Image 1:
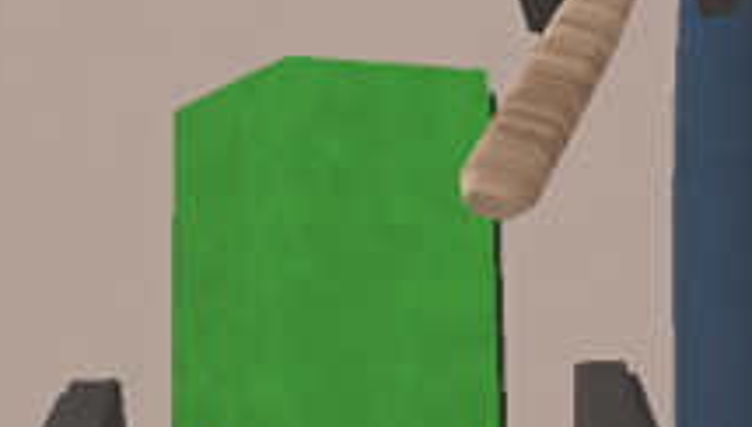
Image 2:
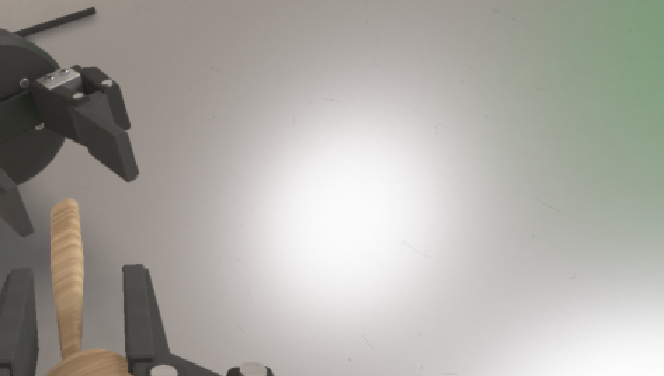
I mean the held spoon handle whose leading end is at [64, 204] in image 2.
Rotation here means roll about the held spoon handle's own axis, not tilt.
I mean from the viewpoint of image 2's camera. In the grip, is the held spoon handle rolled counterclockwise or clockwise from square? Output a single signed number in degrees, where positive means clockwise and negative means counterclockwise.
-27

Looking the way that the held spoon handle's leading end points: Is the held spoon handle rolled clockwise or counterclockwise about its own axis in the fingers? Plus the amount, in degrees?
Counterclockwise, 27°

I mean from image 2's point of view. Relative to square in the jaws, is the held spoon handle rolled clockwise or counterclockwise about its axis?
Counterclockwise

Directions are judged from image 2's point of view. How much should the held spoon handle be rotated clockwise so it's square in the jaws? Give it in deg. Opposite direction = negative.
27
